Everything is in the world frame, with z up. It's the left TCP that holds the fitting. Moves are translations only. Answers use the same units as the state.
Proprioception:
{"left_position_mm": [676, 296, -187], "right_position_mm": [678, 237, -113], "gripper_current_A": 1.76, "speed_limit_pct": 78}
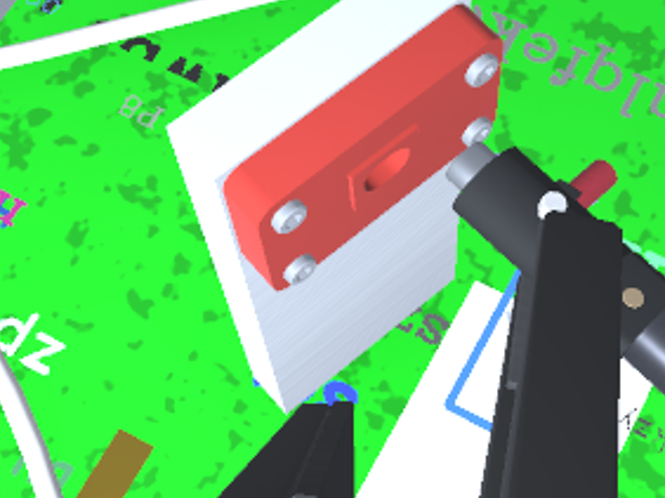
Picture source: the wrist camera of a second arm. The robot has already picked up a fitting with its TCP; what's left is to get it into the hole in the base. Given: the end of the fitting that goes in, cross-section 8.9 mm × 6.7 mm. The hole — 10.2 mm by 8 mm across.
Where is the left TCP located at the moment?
[676, 296, -187]

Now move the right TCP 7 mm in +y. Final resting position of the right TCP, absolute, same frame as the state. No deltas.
[678, 244, -113]

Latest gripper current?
1.76 A
